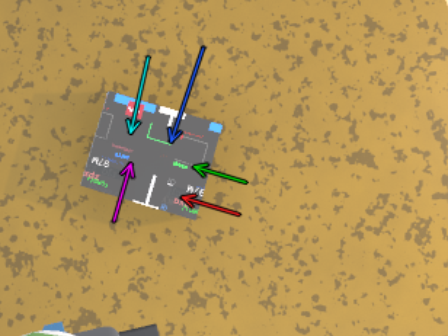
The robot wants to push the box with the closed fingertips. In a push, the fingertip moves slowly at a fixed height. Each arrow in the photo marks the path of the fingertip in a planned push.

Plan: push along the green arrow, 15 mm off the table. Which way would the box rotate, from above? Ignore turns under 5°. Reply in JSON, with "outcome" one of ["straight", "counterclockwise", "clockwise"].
{"outcome": "straight"}
